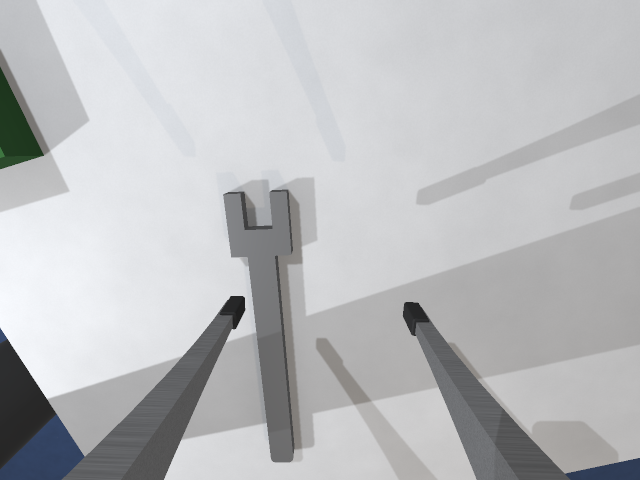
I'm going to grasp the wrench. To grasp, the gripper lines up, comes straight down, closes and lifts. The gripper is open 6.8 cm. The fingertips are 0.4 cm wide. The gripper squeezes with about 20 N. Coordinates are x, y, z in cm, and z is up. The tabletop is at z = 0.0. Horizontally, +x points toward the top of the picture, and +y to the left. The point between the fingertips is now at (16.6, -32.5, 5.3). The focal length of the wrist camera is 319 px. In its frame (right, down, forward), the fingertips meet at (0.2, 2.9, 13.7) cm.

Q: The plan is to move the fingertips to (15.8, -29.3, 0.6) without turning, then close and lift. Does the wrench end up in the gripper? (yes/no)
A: yes
